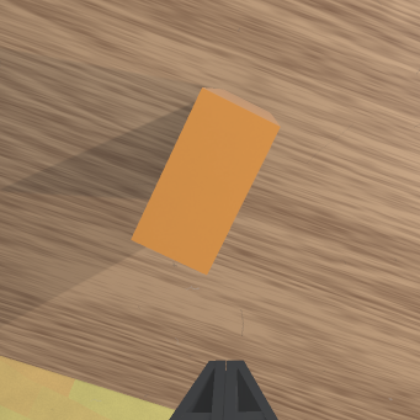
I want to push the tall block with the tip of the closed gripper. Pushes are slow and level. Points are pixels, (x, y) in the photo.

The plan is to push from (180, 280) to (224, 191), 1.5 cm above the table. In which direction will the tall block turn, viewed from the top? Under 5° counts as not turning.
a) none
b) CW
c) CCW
c

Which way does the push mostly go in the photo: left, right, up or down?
up
